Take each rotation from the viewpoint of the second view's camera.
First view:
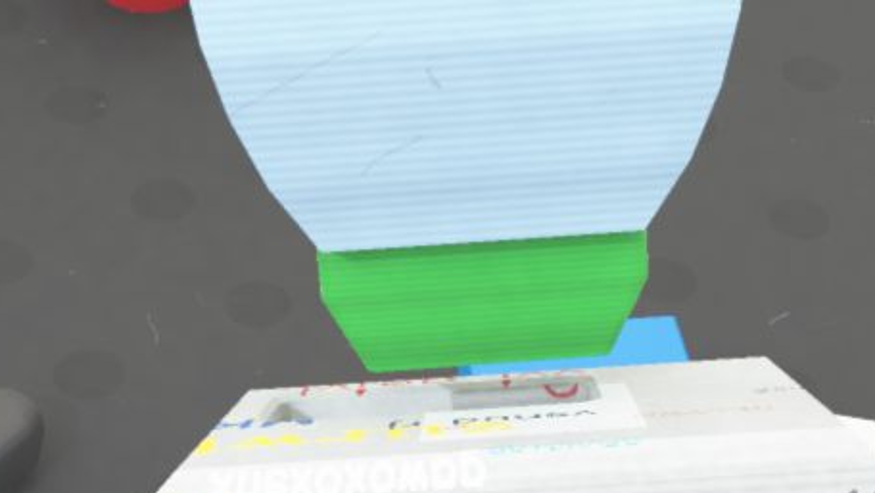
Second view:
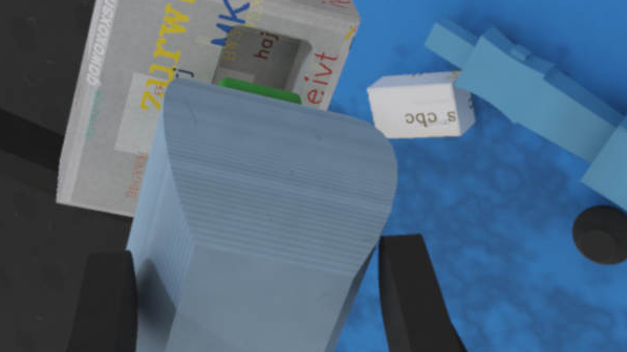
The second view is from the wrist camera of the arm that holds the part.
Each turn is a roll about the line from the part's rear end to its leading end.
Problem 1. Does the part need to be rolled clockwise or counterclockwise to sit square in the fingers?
Counterclockwise
